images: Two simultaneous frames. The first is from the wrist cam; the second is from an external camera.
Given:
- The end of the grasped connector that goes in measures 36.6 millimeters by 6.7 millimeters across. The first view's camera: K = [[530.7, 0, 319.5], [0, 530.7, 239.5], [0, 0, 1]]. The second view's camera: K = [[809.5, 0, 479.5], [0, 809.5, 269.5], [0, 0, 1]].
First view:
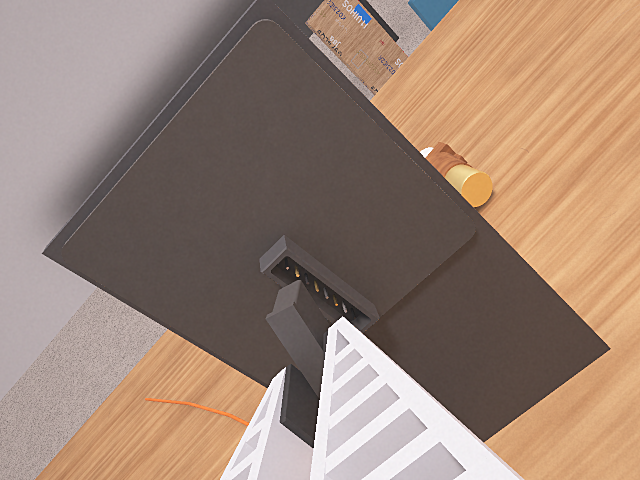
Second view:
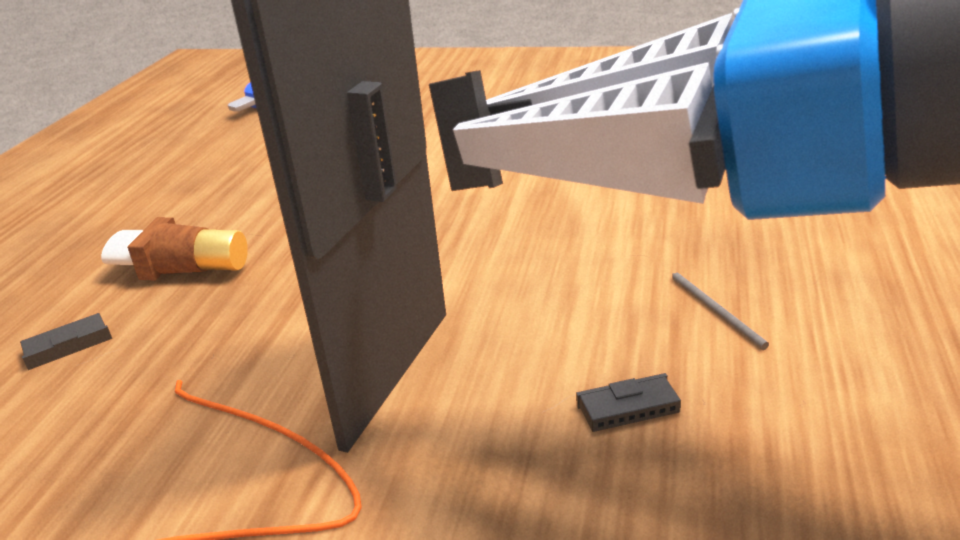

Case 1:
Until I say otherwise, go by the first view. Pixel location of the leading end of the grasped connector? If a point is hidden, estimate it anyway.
[325, 340]
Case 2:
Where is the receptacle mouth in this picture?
[323, 296]
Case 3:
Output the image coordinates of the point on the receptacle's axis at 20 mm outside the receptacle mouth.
[334, 339]
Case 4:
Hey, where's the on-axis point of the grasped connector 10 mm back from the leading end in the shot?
[323, 361]
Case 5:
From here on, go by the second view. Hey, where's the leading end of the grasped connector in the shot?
[444, 137]
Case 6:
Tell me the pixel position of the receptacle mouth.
[382, 143]
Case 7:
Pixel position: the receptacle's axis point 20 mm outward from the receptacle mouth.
[434, 148]
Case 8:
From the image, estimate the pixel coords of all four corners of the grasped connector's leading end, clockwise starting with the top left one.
[427, 83], [437, 82], [460, 188], [450, 191]
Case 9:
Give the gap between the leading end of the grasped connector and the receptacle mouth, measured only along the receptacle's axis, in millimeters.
24.2
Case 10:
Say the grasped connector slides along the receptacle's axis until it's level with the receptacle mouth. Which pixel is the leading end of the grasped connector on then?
[381, 131]
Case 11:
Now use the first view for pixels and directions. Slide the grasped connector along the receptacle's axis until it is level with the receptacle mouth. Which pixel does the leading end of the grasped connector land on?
[312, 288]
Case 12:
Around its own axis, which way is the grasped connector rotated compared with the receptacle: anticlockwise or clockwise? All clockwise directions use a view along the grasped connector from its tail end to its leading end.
Clockwise
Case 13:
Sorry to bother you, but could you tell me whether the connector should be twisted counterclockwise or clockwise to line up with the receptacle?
Counterclockwise
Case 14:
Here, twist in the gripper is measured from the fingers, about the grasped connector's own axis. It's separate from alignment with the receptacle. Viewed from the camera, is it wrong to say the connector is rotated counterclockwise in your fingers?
Yes
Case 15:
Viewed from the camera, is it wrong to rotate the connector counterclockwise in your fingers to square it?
No
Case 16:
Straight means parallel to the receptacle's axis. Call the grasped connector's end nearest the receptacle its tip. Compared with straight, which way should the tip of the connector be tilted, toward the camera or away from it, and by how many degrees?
Toward the camera, 12°
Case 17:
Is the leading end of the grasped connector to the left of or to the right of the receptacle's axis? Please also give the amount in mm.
2.4 mm left
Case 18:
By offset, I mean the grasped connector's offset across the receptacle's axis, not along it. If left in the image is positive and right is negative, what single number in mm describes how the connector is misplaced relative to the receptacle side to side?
+2.4 mm
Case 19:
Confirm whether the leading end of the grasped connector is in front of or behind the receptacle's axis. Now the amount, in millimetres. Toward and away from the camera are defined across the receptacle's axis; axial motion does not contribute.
3.9 mm in front
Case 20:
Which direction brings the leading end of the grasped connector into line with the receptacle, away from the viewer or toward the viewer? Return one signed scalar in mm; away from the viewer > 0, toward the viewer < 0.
3.9
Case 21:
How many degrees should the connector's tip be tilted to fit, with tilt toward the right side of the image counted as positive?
-9°
